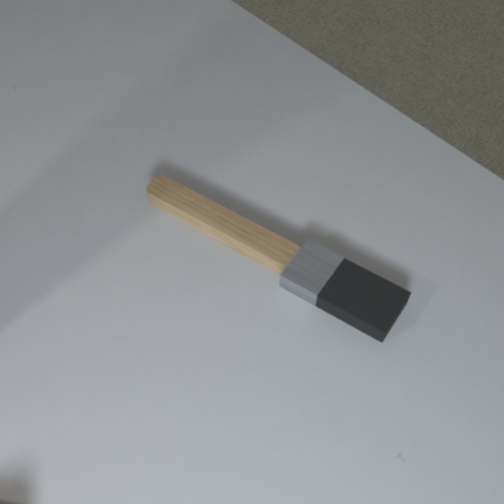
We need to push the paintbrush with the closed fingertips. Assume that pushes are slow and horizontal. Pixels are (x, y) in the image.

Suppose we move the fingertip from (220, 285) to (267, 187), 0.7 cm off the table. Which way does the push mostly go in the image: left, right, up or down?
up

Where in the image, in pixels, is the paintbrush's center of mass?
(282, 256)

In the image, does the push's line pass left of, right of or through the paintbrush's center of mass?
Left of it

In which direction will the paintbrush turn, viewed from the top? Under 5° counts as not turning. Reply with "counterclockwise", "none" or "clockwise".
clockwise
